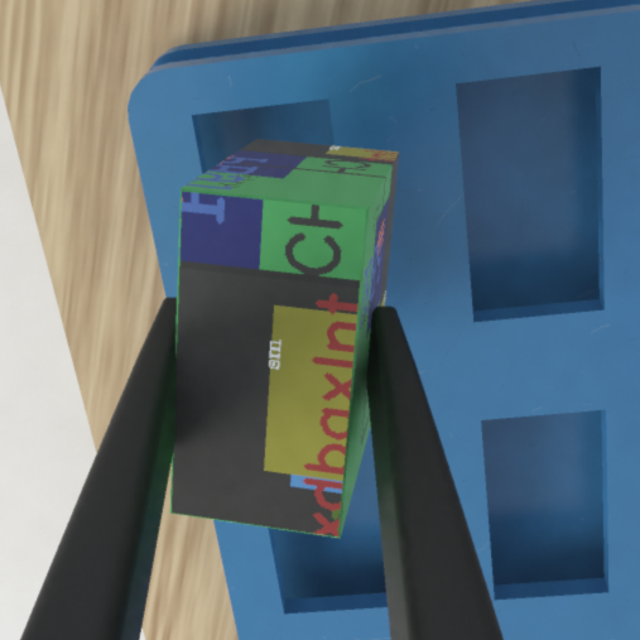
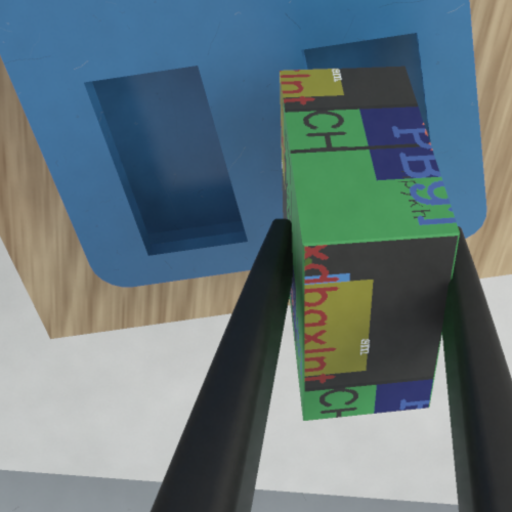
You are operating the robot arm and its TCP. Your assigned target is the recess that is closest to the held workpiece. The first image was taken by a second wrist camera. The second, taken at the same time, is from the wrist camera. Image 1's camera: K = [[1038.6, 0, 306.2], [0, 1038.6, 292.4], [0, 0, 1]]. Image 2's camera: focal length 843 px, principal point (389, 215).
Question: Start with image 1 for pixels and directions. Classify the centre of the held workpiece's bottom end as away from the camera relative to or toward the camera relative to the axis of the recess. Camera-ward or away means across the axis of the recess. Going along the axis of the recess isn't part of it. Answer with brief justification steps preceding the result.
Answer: Image 1: leading end at (318, 276), recess at (278, 228)
Image 2: leading end at (339, 161), recess at (375, 137)
Let g be the gap along the axis, d the offset away from image 1's camera, and s the offset to the right in image 1
s ≈ 8.4 mm
In image 1 it looks 6.8 mm out along the axis: 0.38 g + 0.92 d - 0.05 s = 6.8
In image 2 it looks 4.3 mm out along the axis: 0.48 g - 0.86 d - 0.19 s = 4.3
Solving: g = 15.1 mm, d = 1.6 mm
So: away
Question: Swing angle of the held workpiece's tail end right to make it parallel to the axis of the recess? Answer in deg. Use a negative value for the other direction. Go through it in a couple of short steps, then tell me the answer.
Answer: Leading end at (318, 276)
30 mm back along its center line: (286, 330)
If it were straight, that would be at (309, 360)
The difference has a component of 27.1 px left
At about 6.75 px/mm, that's 27.1 / 6.75 = 4.0 mm
Its tail end leans asin(4.0 / 30) = 8° that way, so its leading end points right
So: 8
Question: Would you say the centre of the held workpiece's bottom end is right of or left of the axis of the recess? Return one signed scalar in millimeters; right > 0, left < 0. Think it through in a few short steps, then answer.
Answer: Leading end at (318, 276), recess at (278, 228)
Gap along the axis ≈ 15.0 mm
Pushed straight in, it lands at (321, 243)
Its miss has a component of 44.8 px right
Scale that way ≈ 5.33 px/mm
Offset = 44.8 / 5.33 = 8.4 mm
So: 8.4
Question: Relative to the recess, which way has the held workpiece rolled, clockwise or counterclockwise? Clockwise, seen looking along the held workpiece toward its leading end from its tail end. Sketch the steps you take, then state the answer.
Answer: Across its leading end, its midline runs from (250, 269) to (386, 284)
Matched to the recess, that would run from (251, 281) to (386, 272)
So it's rolled about 11° clockwise
So: clockwise
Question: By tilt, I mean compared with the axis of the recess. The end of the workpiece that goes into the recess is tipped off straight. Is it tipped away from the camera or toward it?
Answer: away
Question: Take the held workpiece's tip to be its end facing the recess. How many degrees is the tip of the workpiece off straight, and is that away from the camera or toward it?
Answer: 8°, away from the camera
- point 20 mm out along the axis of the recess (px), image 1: (269, 272)
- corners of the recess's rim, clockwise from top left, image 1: (191, 115), (328, 98), (358, 333), (234, 345)
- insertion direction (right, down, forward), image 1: [0.05, -0.43, 0.90]
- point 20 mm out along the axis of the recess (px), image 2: (379, 184)
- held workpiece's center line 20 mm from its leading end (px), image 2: (352, 226)
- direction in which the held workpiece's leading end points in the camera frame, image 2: [-0.17, -0.68, 0.72]
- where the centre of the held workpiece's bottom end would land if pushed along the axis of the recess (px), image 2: (339, 127)
